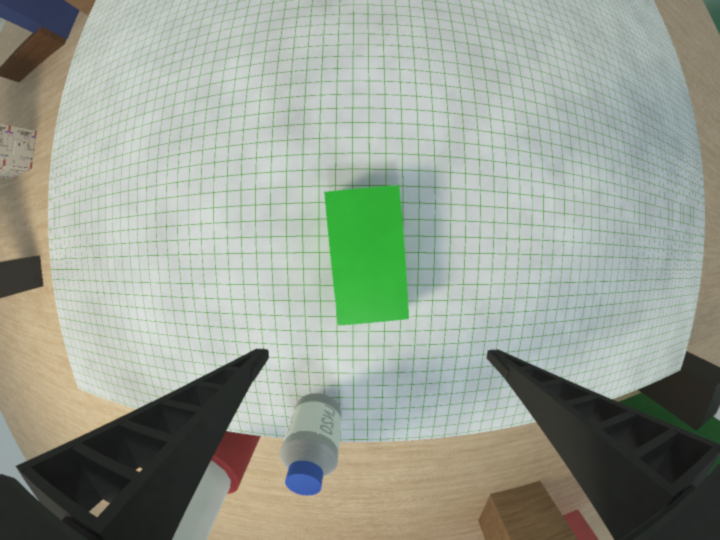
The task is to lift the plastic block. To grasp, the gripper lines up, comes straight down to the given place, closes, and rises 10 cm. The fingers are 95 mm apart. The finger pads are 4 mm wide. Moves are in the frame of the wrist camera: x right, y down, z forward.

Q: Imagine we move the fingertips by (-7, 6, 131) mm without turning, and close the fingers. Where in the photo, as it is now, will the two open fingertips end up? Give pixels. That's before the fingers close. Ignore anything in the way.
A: (306, 317) and (415, 319)

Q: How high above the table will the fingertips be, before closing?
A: 8 mm

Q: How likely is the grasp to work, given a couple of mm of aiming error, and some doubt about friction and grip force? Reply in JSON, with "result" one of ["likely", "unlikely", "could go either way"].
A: {"result": "unlikely"}
